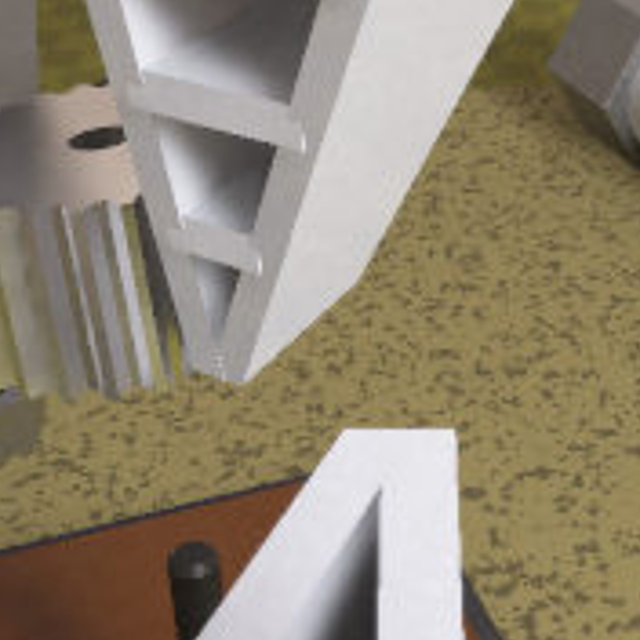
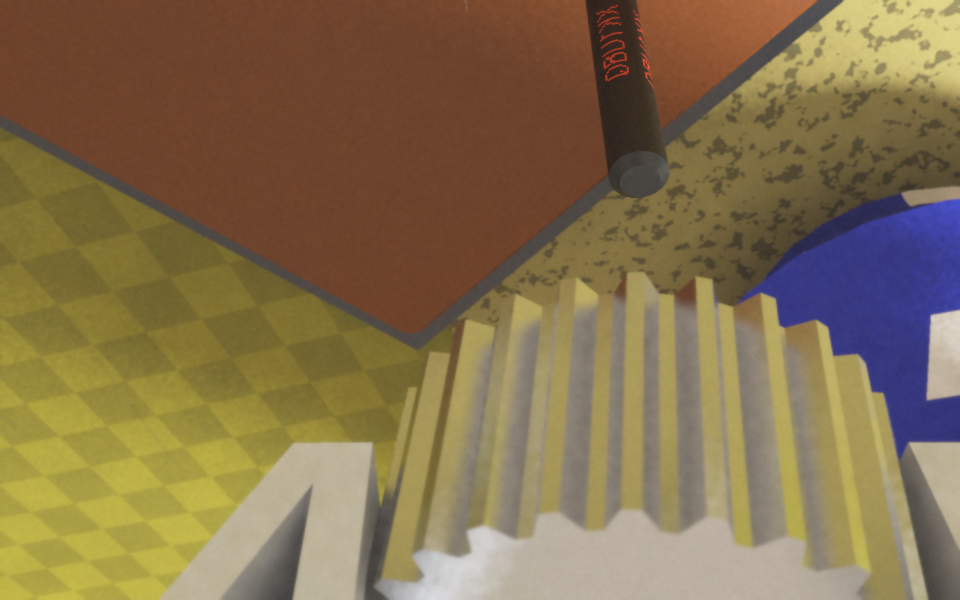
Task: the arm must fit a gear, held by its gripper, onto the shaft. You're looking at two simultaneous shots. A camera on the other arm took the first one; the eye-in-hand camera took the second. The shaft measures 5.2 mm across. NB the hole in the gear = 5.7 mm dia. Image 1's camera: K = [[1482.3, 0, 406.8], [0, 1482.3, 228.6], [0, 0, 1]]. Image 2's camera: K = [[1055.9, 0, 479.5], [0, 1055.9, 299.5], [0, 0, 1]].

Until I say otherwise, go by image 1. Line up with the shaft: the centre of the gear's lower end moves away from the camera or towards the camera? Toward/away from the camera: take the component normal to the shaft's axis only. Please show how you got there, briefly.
Image 1: leading end at (134, 308), shaft at (192, 553)
Image 2: leading end at (638, 452), shaft at (640, 181)
Let g be the gap along the axis, d the offset away from image 1's camera, and s the offset to the right in image 1
s ≈ -2.3 mm
In image 1 it looks 22.2 mm out along the axis: 0.74 g + 0.67 d + 0.01 s = 22.2
In image 2 it looks 17.8 mm out along the axis: 0.65 g - 0.66 d - 0.38 s = 17.8
Solving: g = 28.1 mm, d = 2.1 mm
So: Towards
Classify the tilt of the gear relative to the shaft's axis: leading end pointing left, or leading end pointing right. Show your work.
Leading end at (134, 308)
10 mm back along its center line: (114, 207)
If it were straight, that would be at (120, 212)
The difference has a component of 5.5 px left
At about 11.7 px/mm, that's 5.5 / 11.7 = 0.5 mm
Its back end leans asin(0.5 / 10) = 3° that way, so its leading end points right
So: Right
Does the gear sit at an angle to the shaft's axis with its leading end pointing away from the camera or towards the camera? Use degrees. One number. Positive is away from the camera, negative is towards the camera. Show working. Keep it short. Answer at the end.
If it were straight, the gear would be seen about 57° from end-on
It's seen about 64° from end-on
Its back end leans 64 - 57 = 7° away from the camera, so its leading end points towards the camera
So: -7
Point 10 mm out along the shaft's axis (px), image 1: (182, 474)
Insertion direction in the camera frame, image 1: [0.02, 0.86, 0.51]
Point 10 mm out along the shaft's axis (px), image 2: (653, 263)
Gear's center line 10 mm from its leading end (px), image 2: (637, 582)
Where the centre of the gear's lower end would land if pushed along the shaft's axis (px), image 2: (604, 182)
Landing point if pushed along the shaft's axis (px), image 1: (167, 543)
